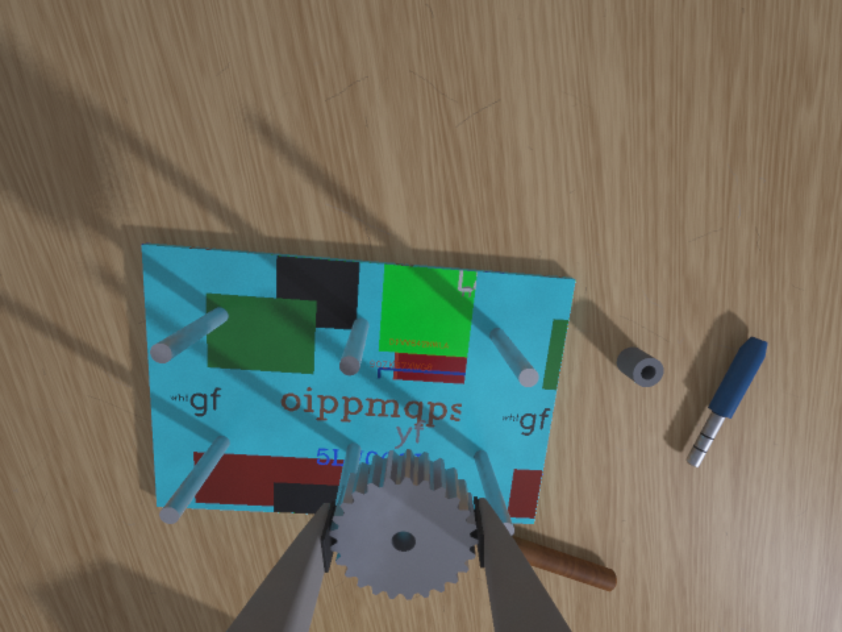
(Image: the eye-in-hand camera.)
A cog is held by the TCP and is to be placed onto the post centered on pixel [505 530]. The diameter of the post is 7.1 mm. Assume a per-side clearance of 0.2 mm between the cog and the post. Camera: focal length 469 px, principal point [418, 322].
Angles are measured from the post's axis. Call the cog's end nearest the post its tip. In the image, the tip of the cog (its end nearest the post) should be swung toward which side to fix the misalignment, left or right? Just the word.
left
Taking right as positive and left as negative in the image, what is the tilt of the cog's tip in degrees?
4°
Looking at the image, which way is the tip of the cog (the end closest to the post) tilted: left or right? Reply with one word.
right
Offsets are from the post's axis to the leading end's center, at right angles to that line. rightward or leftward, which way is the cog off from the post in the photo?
leftward
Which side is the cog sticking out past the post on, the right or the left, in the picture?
left
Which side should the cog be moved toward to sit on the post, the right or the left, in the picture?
right
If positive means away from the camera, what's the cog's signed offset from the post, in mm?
-28.6 mm
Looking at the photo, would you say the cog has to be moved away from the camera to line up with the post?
Yes
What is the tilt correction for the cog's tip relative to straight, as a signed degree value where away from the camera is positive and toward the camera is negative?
+2°
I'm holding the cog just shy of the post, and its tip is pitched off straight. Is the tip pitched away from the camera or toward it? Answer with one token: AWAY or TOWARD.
TOWARD
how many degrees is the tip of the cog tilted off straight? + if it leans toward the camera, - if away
+2°
